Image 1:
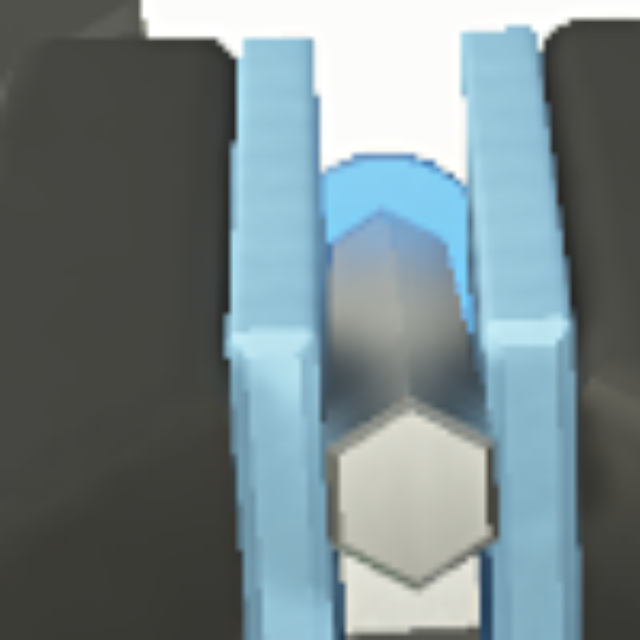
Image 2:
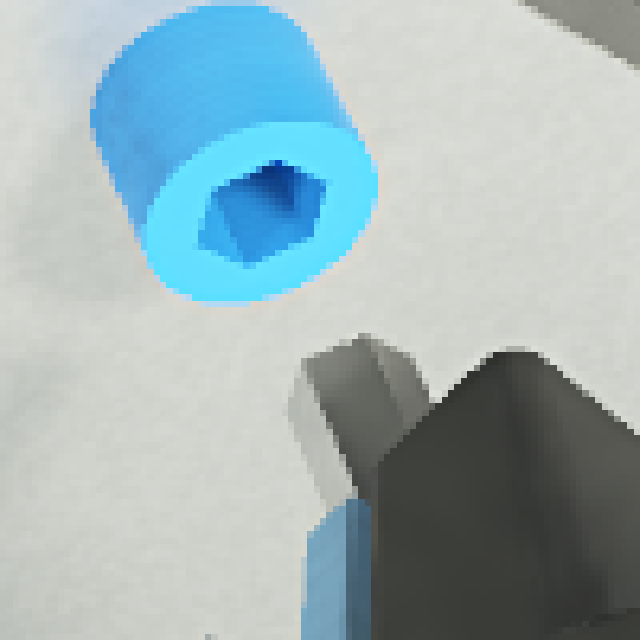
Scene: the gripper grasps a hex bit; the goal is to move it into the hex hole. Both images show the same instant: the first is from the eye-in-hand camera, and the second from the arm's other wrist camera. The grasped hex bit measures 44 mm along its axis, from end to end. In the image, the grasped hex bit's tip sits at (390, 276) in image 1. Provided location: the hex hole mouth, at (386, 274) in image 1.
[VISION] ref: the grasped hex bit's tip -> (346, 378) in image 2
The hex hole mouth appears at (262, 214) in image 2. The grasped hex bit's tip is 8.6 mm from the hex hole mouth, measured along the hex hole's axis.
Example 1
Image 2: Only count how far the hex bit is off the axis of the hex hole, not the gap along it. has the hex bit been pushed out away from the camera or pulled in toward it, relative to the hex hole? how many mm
pushed out away from the camera, 0.7 mm
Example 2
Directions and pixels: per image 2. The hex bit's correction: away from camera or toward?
Toward the camera.
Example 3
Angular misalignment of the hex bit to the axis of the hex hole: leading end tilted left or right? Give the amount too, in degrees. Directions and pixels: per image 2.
Right, 2°
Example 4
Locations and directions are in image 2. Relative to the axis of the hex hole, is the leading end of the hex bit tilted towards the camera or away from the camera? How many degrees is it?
Away, 2°
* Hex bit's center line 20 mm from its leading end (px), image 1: (398, 356)
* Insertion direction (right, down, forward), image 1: [0.00, 0.08, 1.00]
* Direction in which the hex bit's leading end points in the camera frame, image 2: [-0.33, -0.64, 0.69]
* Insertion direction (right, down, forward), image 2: [-0.37, -0.65, 0.67]
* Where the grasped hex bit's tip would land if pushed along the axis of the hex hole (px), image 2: (271, 223)
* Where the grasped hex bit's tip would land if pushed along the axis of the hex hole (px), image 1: (389, 257)
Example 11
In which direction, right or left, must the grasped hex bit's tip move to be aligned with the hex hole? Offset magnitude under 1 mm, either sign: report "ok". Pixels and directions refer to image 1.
ok
